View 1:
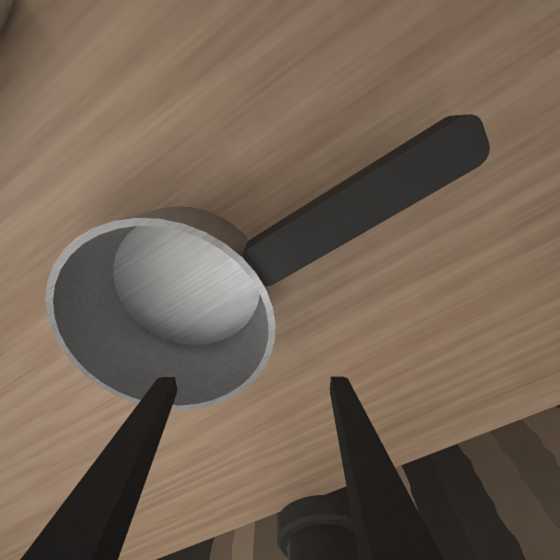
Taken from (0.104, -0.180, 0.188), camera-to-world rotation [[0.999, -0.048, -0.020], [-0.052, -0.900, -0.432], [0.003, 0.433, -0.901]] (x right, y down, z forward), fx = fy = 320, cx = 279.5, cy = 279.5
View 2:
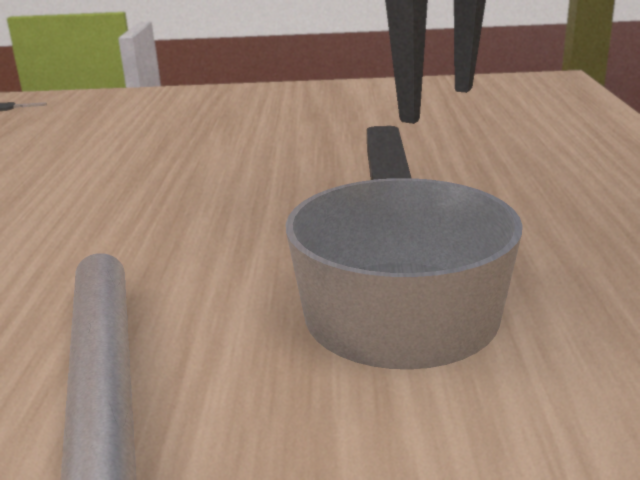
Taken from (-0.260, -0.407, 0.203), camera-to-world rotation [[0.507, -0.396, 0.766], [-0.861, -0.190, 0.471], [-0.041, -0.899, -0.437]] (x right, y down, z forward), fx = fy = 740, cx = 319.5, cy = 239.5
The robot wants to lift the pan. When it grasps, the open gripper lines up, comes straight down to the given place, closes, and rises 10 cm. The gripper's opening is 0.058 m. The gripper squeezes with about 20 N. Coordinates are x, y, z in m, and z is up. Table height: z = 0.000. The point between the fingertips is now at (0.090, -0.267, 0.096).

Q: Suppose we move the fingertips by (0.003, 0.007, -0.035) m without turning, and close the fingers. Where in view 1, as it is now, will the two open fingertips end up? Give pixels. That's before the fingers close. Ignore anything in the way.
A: (200, 316) and (325, 316)

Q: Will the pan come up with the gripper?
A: No.

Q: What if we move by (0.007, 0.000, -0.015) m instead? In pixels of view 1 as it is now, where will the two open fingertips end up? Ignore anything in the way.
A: (203, 356) and (342, 356)

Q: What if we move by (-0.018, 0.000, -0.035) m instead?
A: (159, 331) and (281, 331)

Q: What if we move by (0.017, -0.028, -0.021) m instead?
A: (236, 395) and (359, 394)

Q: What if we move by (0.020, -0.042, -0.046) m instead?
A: (249, 379) and (352, 378)

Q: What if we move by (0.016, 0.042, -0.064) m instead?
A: (228, 224) and (344, 224)

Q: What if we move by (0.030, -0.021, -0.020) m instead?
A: (261, 384) and (388, 383)

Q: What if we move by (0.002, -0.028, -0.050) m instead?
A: (214, 356) and (319, 356)
